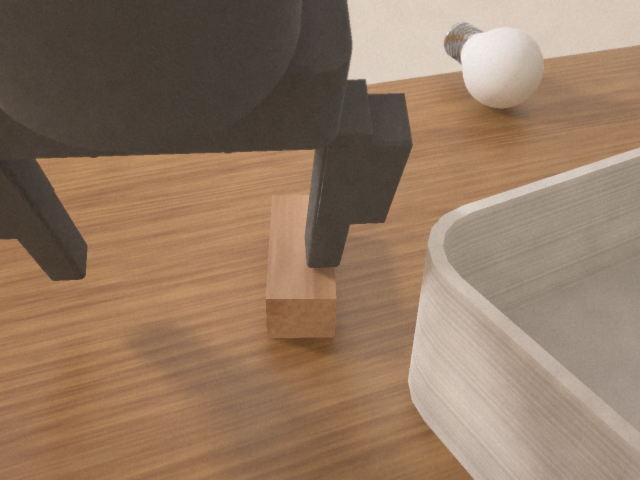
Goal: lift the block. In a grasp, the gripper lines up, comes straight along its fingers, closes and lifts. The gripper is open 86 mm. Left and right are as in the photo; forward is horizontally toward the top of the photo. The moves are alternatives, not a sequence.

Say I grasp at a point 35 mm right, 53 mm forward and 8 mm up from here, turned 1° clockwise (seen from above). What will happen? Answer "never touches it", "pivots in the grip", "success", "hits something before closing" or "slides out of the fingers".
never touches it

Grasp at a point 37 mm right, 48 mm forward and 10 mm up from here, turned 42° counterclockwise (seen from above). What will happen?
The fingers miss it, and close on air.

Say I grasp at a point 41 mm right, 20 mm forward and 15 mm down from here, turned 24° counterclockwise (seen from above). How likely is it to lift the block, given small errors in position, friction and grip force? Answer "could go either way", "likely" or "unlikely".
likely
